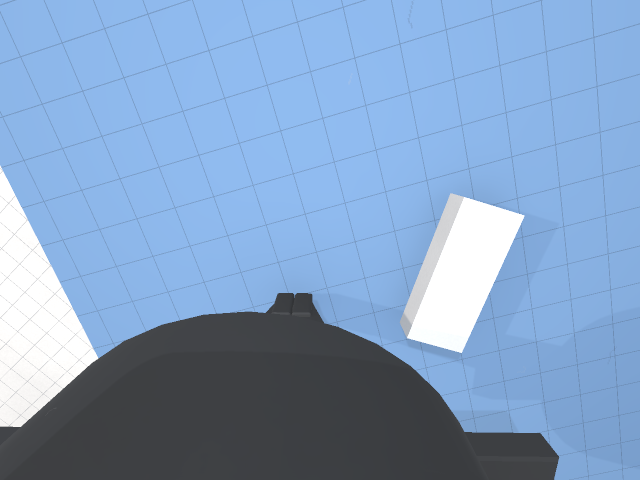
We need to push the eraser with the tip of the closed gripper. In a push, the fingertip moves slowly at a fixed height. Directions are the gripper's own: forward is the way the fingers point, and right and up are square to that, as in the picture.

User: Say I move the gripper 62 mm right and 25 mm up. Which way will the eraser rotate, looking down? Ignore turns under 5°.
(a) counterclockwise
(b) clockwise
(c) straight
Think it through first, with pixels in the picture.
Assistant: The push goes from (295, 305) to (458, 247).
In the picture, it goes mostly right.
The center of mass is at (456, 274).
The push's line passes above the center of mass.
Pushing right, above the center of mass, turns it clockwise.
Answer: b
